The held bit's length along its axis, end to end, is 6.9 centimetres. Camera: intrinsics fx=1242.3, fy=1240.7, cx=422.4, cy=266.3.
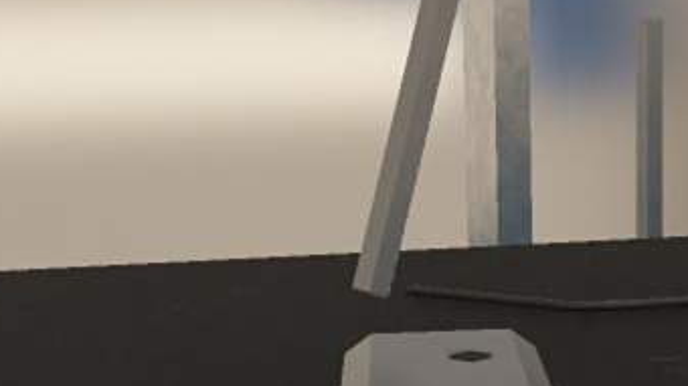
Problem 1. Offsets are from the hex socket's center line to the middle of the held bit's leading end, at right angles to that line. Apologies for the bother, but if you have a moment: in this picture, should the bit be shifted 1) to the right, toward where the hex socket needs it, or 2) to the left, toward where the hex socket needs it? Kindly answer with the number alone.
1
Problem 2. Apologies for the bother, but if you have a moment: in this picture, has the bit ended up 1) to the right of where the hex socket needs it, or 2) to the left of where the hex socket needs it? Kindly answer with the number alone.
2
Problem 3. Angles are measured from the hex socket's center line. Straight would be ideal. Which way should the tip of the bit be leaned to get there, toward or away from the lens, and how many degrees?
Away from the lens, 14°
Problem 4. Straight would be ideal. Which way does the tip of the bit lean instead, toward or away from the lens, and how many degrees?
Toward the lens, 14°
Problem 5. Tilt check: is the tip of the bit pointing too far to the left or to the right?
left
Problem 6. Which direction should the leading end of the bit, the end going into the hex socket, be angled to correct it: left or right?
right
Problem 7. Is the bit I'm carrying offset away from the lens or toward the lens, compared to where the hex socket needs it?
It's offset away from the lens.
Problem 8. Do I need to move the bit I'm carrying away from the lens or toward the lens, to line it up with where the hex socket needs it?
I need to move it toward the lens.
